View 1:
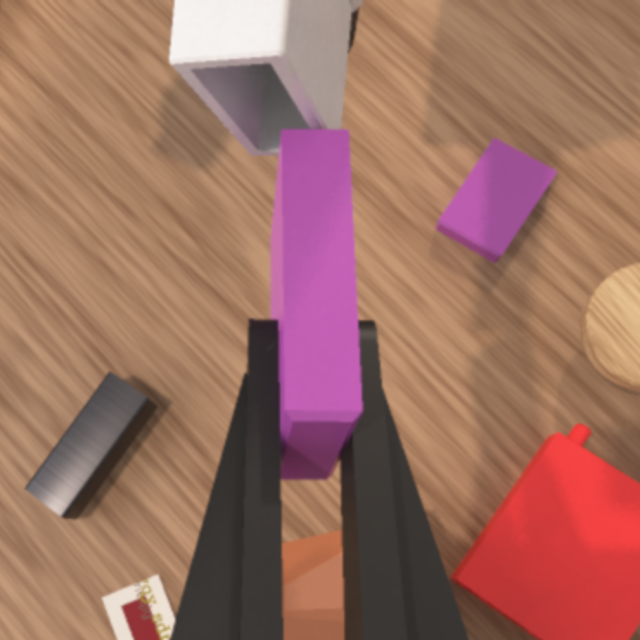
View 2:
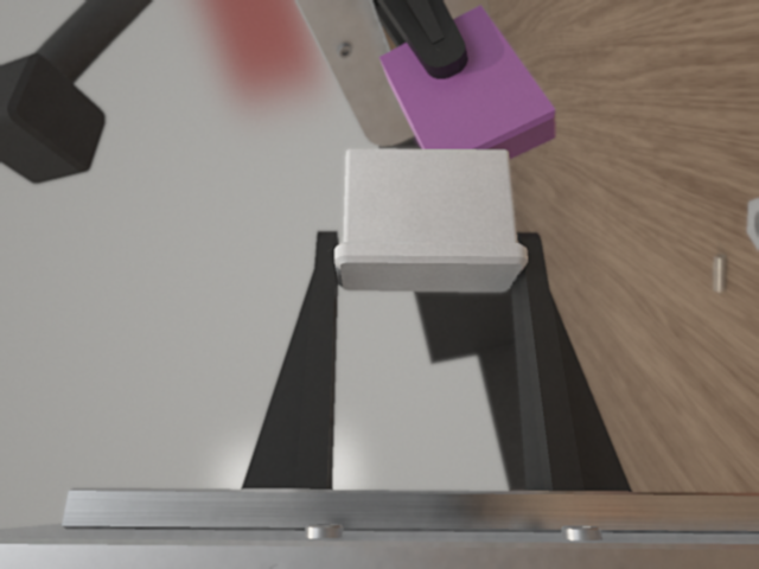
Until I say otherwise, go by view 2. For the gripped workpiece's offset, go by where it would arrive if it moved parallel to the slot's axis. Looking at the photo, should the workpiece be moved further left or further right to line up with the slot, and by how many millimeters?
Further left, 15.7 mm

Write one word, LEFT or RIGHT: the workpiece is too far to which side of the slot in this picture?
RIGHT

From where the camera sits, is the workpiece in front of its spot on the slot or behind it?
behind

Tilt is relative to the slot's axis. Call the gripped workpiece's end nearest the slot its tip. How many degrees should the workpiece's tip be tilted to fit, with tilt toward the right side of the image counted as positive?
-19°

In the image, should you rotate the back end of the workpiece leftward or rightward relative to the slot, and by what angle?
Rightward, 19°

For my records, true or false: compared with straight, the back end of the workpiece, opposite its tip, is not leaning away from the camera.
False
